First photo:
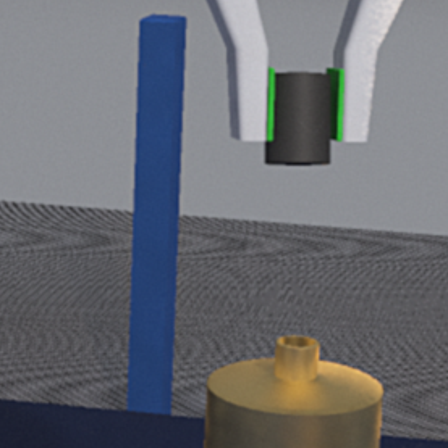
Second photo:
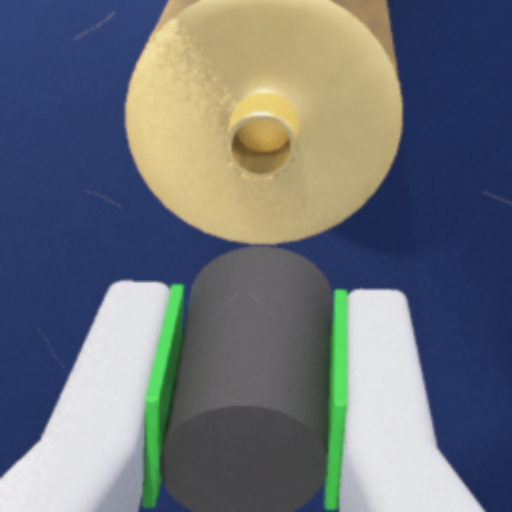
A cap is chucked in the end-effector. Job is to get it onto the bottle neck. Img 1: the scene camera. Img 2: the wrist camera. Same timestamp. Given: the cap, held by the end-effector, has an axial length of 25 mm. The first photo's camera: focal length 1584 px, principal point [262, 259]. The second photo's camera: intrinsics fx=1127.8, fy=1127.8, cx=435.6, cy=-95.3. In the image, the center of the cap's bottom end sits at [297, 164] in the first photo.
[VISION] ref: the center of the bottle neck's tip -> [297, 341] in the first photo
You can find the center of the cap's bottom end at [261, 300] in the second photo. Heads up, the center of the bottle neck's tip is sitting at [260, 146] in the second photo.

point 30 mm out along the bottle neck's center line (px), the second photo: [247, 229]
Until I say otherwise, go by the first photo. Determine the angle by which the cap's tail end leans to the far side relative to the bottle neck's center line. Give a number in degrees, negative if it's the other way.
13
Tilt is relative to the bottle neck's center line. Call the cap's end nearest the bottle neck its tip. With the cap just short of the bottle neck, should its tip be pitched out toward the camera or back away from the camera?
Back away from the camera
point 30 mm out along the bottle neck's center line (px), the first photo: [303, 240]
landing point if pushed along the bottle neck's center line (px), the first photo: [287, 343]
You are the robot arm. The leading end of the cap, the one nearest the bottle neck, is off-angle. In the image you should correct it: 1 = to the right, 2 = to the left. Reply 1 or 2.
2
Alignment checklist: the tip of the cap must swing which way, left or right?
left
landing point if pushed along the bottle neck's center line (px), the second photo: [281, 138]
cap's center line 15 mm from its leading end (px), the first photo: [297, 110]
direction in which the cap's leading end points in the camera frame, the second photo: [-0.06, -0.42, 0.91]
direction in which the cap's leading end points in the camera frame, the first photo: [0.00, 1.00, 0.02]
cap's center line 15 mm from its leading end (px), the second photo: [251, 394]
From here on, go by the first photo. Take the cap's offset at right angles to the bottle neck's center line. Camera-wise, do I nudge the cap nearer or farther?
farther
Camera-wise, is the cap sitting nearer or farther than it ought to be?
nearer
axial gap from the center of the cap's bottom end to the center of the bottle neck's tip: 52 mm
